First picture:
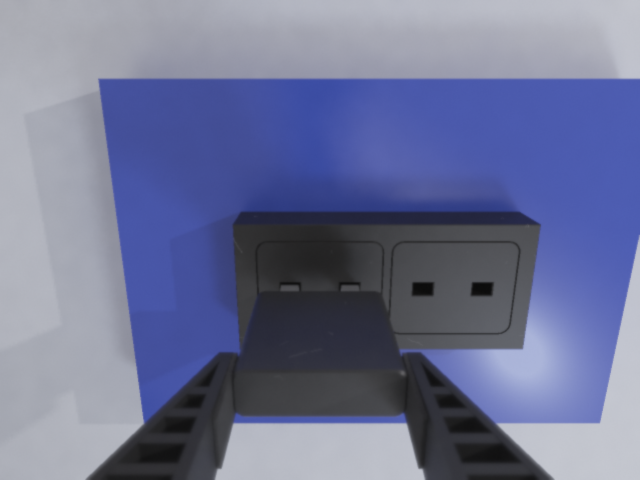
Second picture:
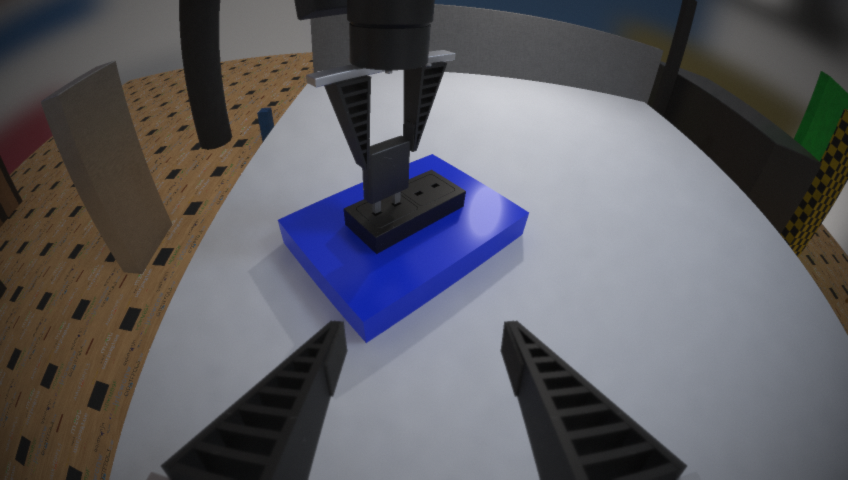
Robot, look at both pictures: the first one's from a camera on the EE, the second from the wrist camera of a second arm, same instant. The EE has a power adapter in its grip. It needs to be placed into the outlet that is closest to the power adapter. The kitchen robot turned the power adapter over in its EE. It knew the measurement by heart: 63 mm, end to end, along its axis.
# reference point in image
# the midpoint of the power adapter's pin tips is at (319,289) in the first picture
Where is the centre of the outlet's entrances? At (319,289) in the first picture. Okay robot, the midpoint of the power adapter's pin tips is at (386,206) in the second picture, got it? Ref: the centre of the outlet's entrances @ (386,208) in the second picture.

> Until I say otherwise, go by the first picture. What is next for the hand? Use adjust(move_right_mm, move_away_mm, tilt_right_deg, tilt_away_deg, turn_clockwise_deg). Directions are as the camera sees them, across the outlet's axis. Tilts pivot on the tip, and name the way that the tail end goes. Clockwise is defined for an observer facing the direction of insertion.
adjust(0.0, 0.3, 0, 0, 0)

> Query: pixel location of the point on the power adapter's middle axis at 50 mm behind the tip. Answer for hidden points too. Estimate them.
(319,364)

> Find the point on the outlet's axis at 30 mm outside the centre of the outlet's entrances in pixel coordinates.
(319,327)

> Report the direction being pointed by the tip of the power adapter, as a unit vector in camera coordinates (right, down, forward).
[0.00, -0.30, 0.95]

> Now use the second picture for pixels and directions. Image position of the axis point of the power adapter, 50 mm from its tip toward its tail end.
(386,158)

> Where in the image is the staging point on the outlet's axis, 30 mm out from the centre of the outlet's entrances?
(386,180)

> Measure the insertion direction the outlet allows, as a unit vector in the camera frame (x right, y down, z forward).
[-0.06, 0.73, 0.68]

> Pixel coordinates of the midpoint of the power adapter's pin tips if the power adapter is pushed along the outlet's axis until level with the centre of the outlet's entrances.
(386,208)

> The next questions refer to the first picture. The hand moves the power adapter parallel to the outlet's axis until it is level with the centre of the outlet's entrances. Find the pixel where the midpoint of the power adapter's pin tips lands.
(319,288)

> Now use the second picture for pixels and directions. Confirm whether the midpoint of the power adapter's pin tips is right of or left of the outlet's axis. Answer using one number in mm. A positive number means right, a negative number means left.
-0.1
